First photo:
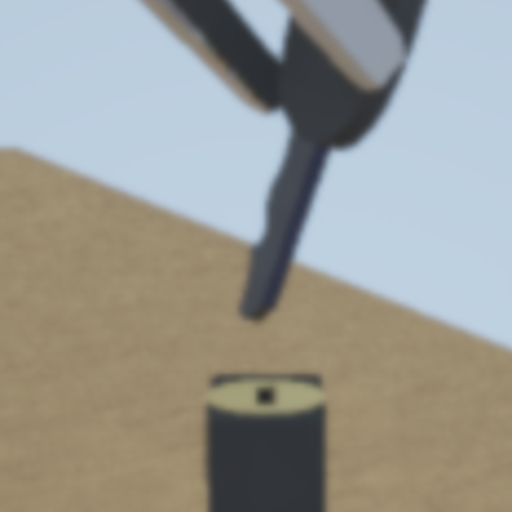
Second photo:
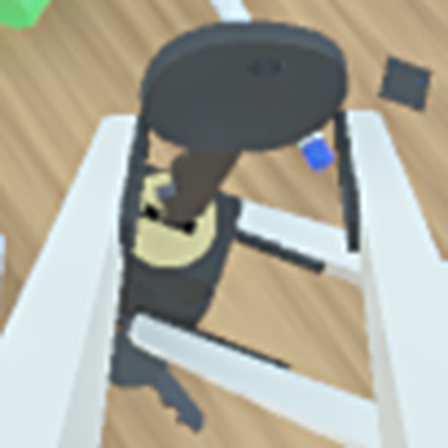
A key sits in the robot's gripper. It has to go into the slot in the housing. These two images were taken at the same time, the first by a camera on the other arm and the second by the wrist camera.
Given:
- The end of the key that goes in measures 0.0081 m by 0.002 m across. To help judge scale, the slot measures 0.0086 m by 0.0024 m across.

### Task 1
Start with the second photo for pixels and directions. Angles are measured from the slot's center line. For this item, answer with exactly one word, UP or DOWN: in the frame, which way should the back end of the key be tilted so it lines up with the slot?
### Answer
DOWN
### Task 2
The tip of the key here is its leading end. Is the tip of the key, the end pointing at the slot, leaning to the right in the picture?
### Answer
No
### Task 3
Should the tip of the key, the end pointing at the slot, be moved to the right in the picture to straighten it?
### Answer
Yes
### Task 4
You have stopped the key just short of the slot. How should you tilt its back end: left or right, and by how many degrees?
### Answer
Left, 11°
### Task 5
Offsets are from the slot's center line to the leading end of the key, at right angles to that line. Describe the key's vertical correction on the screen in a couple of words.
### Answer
Move it up
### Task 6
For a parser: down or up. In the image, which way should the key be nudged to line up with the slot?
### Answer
up
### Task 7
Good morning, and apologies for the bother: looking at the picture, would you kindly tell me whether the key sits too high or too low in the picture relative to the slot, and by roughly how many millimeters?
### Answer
Too low, by 1.8 mm
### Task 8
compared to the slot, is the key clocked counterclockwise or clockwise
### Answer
counterclockwise
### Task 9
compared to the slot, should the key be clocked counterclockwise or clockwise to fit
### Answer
clockwise
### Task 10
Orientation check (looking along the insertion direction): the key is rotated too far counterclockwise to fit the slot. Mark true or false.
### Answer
True
